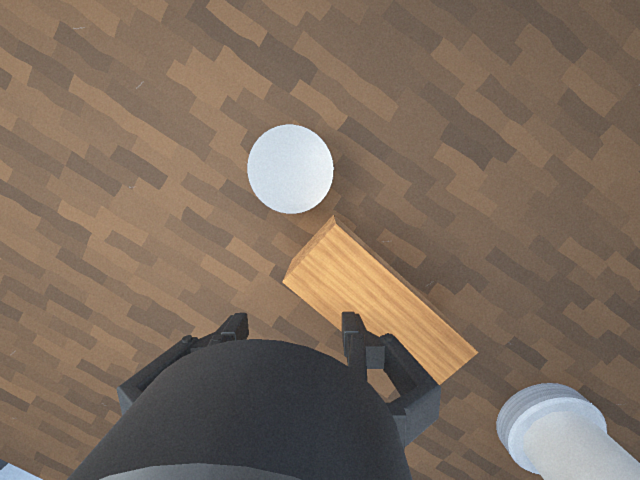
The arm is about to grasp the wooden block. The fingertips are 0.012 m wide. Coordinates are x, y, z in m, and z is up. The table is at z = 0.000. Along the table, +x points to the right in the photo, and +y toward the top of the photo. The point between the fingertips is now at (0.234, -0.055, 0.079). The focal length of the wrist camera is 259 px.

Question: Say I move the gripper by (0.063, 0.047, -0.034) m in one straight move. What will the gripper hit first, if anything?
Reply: The wooden block

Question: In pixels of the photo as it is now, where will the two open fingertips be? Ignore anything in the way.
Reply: (349, 235) and (432, 234)

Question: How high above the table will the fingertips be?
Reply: 0.046 m

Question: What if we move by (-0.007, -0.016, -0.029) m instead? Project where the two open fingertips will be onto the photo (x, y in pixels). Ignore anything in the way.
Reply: (251, 322) and (328, 321)

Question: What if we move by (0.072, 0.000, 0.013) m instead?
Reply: (371, 337) and (474, 336)

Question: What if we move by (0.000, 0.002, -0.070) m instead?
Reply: (271, 278) and (336, 277)

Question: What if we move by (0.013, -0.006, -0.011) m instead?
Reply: (273, 324) and (360, 323)
